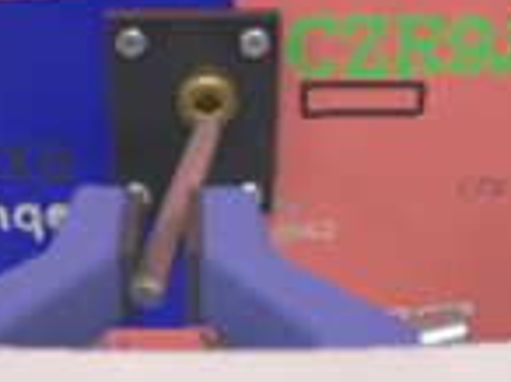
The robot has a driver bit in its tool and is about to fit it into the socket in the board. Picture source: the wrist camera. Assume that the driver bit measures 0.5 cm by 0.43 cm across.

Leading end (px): [208, 128]
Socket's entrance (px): [207, 105]
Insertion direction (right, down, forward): [0.00, -0.46, 0.89]
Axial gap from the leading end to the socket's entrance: 7 mm
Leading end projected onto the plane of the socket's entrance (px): [208, 114]

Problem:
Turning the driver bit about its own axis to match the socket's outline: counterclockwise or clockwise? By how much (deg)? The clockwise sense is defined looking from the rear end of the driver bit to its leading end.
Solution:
Can't tell exactly from this view: somewhere between 5 degrees clockwise and 32 degrees counterclockwise. I'd look again from closer, or from another side.

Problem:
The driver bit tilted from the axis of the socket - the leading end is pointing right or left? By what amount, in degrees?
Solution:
Right, 10 degrees

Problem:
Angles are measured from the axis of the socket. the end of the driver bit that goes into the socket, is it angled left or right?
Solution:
right
